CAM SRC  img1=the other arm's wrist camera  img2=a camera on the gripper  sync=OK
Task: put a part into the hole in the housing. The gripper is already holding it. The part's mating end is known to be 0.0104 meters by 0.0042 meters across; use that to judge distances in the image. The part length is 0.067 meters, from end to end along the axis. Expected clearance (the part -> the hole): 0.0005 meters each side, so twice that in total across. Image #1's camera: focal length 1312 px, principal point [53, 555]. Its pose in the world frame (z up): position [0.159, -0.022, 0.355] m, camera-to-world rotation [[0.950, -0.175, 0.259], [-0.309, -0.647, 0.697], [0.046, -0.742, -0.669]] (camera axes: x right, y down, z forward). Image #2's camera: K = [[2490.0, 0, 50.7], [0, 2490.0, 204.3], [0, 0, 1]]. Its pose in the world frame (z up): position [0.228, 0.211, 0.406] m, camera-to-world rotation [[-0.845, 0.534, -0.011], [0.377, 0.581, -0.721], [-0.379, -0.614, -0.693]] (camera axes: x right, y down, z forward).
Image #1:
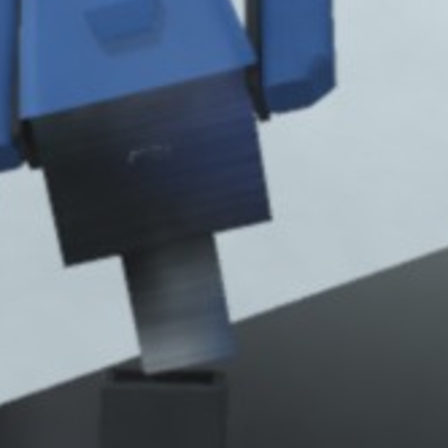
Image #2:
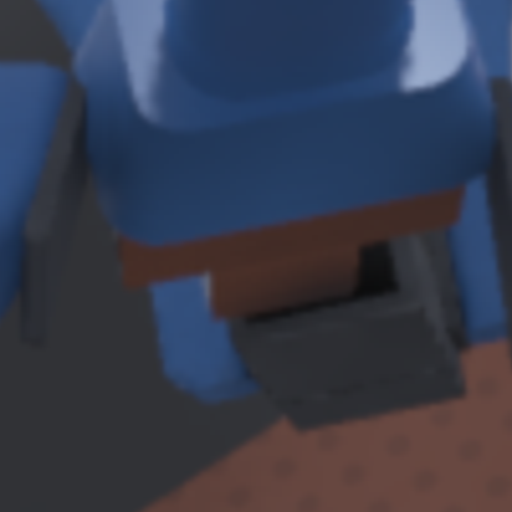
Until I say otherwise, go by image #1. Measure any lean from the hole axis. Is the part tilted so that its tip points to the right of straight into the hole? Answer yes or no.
yes
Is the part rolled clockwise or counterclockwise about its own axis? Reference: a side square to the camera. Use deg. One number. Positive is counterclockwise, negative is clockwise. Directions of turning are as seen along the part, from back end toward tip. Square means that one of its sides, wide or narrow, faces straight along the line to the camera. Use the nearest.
1
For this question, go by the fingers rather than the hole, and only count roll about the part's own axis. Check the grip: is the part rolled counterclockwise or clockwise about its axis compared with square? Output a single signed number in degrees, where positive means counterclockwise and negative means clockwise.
15
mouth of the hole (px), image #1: [164, 376]
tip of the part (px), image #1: [189, 360]
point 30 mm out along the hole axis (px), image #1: [175, 95]
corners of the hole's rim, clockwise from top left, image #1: [115, 369], [214, 372], [215, 384], [112, 381]
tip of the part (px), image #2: [276, 283]
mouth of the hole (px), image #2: [316, 275]
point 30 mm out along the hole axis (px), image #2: [221, 120]
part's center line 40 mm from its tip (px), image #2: [287, 23]
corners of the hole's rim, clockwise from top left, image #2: [234, 259], [387, 225], [399, 292], [245, 326]
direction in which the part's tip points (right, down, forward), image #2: [0.07, 0.40, 0.91]
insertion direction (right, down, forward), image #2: [0.29, 0.35, 0.89]
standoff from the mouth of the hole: 2 mm
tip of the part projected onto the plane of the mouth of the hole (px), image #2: [281, 291]
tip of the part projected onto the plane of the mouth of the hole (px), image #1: [188, 376]
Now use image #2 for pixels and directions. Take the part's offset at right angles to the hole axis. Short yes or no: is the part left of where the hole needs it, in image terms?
Yes
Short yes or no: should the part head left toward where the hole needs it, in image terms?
No
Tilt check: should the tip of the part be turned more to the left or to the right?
right
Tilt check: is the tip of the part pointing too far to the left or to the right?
left
